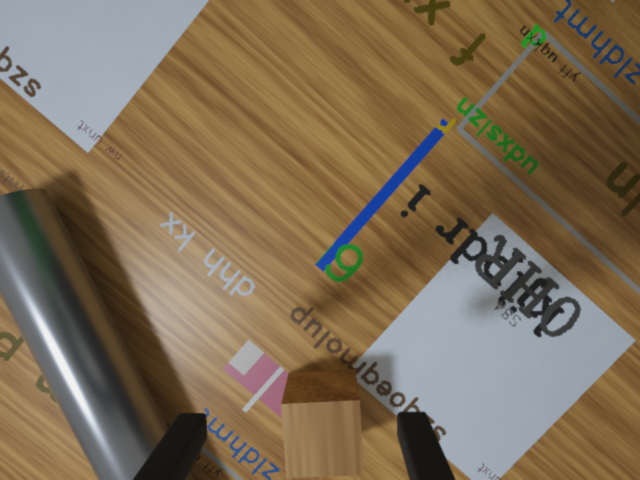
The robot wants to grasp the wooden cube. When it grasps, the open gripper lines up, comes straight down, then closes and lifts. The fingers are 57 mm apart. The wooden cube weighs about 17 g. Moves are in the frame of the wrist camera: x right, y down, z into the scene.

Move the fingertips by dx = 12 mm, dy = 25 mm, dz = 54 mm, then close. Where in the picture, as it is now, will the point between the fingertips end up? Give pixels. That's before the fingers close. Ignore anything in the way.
[334, 429]

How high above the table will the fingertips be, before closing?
15 mm

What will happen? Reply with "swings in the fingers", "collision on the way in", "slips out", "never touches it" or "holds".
holds
